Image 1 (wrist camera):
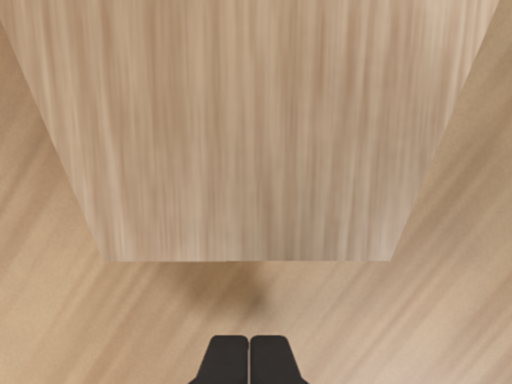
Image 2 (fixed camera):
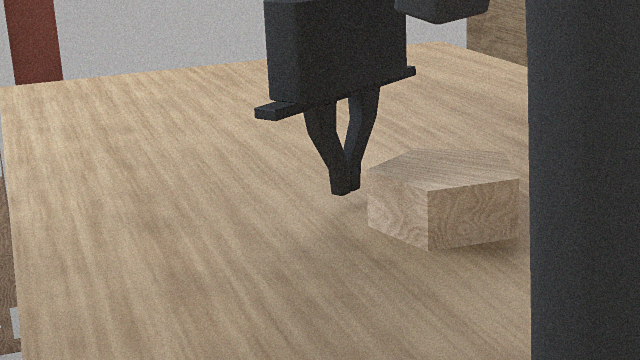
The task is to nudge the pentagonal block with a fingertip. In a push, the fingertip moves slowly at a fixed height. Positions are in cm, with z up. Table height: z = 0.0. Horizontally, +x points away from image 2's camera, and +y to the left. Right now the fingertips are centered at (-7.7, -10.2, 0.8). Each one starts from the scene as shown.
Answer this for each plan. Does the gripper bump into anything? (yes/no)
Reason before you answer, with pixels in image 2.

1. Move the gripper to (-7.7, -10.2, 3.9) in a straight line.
Path of the gripper's tip: (345, 190) to (343, 141)
Height above the table: 0.8 cm to 3.9 cm
Nothing is in the way.
Answer: no

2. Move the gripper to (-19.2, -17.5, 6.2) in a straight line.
Path of the gripper's tip: (345, 190) to (504, 150)
Height above the table: 0.8 cm to 6.2 cm
After 3.3 cm, a finger hits the pentagonal block at (393, 157).
Answer: yes
